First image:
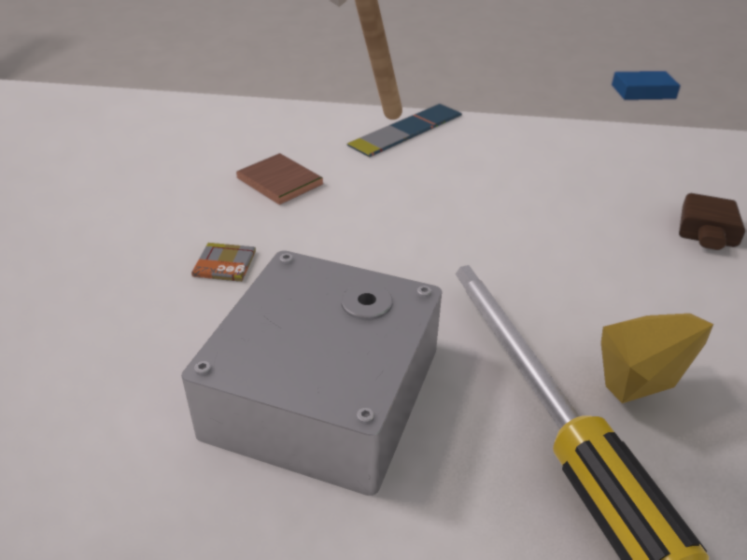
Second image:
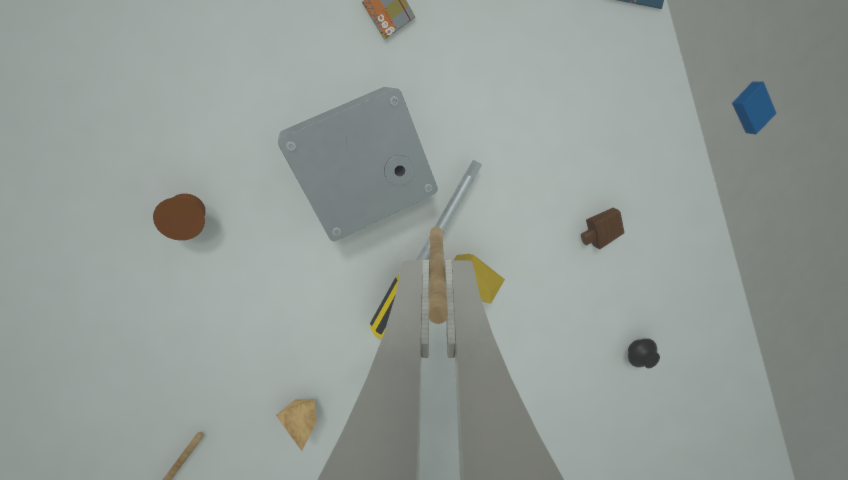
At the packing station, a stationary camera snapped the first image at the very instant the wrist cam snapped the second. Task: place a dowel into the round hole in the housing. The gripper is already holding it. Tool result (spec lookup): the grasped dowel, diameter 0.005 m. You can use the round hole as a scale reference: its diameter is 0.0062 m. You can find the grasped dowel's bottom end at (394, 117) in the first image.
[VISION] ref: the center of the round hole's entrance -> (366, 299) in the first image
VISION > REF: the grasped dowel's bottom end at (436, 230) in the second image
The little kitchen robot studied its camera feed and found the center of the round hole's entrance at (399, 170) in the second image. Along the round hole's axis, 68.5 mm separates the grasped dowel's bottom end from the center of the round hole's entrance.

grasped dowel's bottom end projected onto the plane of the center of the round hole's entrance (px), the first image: (387, 315)
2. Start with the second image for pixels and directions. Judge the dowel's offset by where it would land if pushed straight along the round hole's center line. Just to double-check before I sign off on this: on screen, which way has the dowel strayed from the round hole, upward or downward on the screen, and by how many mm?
Downward, 10.2 mm
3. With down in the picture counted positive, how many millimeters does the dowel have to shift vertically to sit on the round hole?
-10.2 mm
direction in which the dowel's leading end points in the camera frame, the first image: [0.22, 0.61, 0.76]
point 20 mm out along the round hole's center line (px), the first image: (367, 250)
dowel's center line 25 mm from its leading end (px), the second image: (436, 253)
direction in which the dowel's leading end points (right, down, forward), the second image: [0.00, -0.33, 0.94]
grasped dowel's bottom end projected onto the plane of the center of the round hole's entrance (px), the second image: (397, 189)
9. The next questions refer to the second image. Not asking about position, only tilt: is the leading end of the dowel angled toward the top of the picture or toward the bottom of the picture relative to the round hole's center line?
down
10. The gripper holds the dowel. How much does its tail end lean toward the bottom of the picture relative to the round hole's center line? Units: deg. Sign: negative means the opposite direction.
-2
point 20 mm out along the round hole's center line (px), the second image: (409, 179)
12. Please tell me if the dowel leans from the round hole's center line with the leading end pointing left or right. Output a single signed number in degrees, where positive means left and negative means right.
-18
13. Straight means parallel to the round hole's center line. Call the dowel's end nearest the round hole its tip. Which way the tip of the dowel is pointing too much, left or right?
It points too much to the right.
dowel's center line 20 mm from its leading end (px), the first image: (378, 50)
